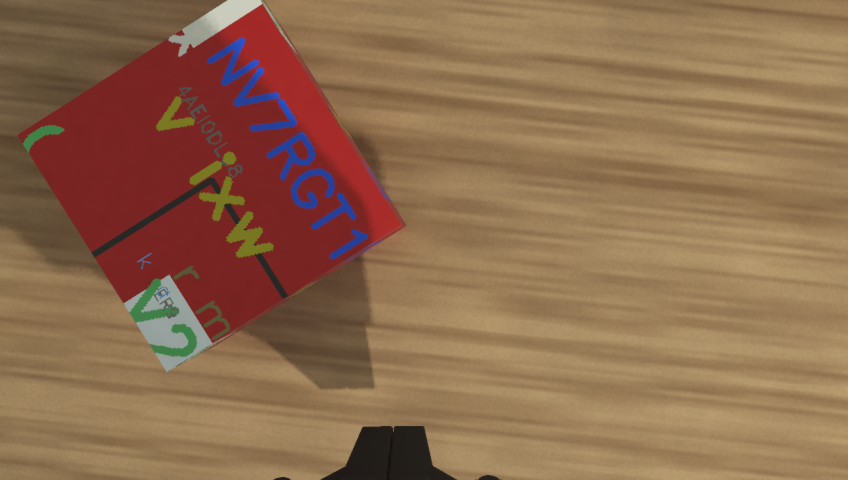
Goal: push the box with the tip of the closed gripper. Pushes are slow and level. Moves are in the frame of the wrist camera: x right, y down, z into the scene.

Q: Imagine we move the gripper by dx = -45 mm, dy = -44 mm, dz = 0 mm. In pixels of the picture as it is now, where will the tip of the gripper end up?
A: [205, 270]

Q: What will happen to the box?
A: It slides, and turns clockwise by about 30° (seen from above).
